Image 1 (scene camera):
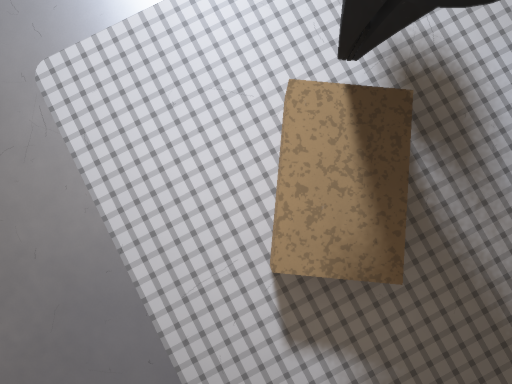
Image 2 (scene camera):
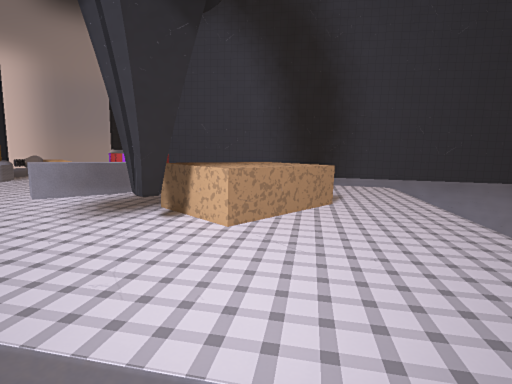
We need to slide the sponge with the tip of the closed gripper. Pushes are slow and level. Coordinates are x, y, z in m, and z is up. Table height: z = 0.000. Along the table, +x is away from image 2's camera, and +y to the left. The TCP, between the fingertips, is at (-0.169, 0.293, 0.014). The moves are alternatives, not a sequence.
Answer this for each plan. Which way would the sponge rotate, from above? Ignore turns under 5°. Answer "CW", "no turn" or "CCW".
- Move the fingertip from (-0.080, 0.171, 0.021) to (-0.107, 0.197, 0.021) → CW
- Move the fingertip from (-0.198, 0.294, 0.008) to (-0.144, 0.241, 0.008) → CCW
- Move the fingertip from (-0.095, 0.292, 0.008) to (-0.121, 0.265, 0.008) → CCW
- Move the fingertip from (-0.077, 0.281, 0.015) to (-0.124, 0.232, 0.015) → no turn
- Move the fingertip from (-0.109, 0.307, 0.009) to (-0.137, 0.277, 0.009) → CCW
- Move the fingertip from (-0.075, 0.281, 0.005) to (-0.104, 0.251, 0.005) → no turn
